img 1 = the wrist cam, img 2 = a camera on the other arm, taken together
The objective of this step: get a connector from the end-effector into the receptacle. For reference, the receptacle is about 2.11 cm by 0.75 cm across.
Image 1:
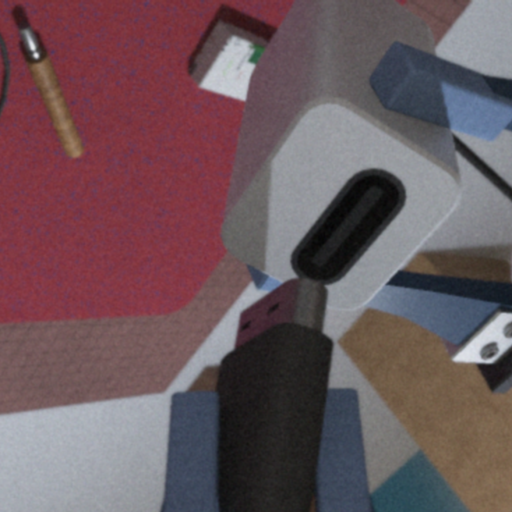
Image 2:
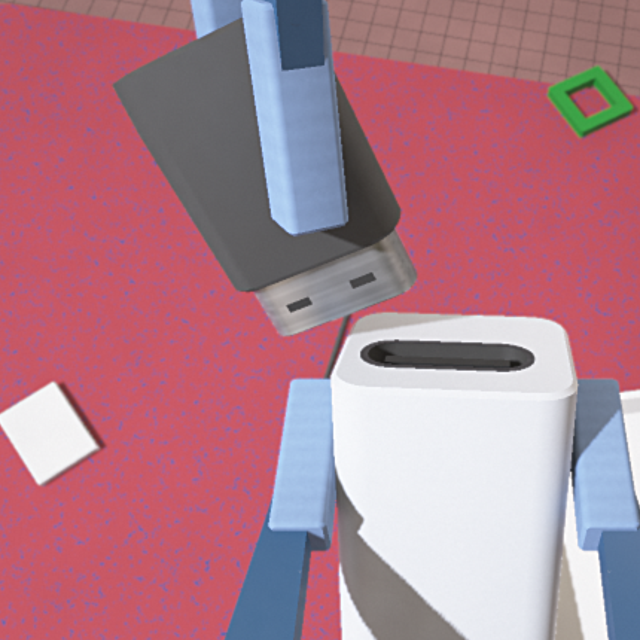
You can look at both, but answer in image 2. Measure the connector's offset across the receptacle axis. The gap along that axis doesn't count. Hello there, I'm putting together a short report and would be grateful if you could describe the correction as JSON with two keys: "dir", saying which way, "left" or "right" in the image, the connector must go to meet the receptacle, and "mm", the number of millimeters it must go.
{"dir": "right", "mm": 13.1}
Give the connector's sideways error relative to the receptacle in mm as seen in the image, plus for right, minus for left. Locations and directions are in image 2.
-13.1 mm
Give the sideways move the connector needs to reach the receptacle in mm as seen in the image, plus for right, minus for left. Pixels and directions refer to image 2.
+13.1 mm
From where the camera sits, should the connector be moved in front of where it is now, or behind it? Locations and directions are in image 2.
in front
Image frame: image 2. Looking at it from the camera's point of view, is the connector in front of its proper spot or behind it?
behind
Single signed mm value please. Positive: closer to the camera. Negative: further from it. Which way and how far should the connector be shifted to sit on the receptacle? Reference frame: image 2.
4.1
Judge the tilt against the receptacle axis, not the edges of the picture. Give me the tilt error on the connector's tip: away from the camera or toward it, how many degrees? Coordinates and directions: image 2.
Away from the camera, 6.2°
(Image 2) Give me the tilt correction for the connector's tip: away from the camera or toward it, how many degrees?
Toward the camera, 6.2°
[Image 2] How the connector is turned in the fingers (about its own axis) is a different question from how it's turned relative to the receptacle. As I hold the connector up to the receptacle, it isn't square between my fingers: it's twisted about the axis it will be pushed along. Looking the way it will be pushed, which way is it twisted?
Clockwise
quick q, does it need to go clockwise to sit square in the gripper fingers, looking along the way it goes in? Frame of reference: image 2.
no
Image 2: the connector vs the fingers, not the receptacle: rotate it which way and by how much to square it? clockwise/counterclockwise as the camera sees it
counterclockwise, 29.4°
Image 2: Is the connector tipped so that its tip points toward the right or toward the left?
Its tip points toward the right.
